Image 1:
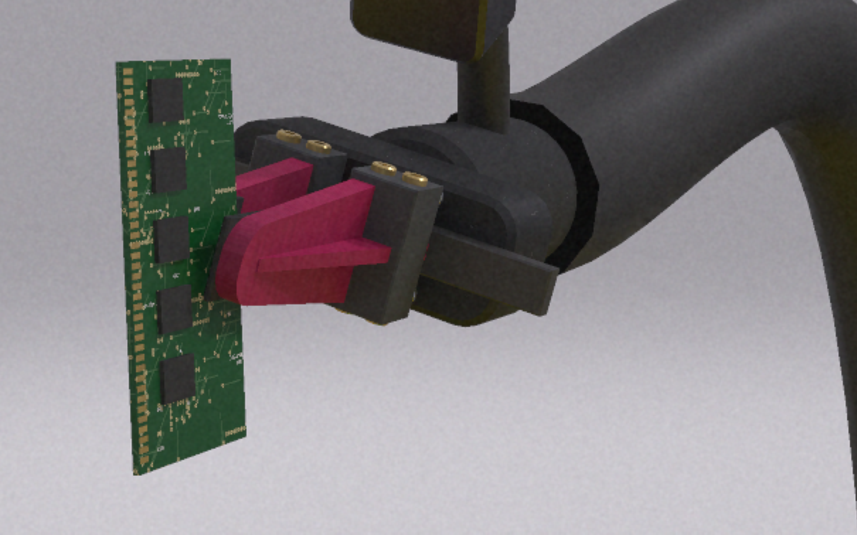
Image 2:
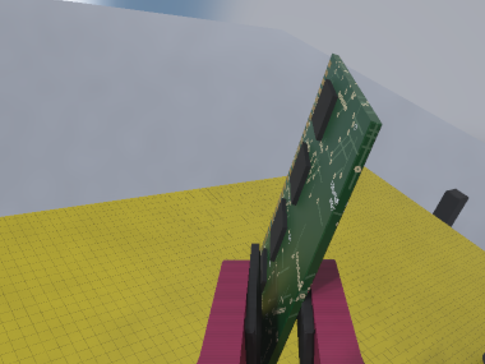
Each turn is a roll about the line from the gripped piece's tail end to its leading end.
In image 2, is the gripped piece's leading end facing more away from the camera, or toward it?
away
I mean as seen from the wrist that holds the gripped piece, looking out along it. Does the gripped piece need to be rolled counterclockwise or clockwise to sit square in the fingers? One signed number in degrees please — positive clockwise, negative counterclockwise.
-19
